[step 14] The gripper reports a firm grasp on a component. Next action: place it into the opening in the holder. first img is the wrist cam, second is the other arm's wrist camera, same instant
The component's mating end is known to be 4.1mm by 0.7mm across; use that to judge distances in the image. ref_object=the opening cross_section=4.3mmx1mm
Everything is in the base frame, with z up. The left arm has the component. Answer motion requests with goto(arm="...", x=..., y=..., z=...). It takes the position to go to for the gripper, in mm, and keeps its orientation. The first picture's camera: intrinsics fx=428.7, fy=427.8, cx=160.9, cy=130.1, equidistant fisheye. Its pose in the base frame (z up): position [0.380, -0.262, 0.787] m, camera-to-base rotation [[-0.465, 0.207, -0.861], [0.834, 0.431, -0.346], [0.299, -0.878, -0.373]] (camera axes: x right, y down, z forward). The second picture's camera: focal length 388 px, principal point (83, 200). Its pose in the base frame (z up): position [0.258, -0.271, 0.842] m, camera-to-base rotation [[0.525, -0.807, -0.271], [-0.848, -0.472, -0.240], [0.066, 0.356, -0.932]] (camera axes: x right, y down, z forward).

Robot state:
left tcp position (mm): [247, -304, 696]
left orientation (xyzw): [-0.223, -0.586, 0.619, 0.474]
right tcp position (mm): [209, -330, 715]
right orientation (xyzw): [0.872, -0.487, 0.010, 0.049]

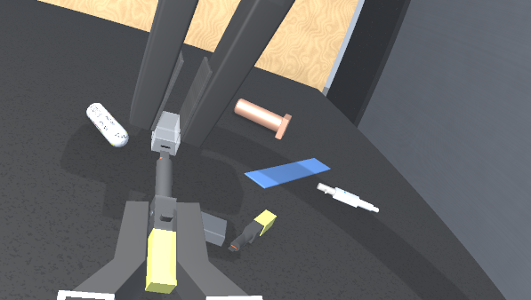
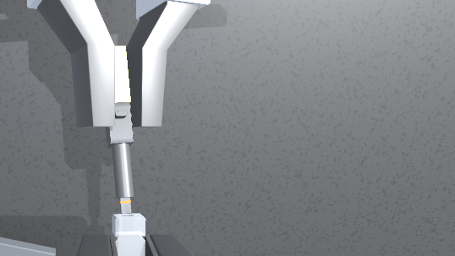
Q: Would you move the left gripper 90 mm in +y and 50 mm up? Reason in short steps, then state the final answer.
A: Now at [247, -304, 696]
Move by [0, 90, 50]
x: 247 + 0 = 247
y: -304 + 90 = -214
z: 696 + 50 = 746
Answer: goto(arm="left", x=247, y=-214, z=746)
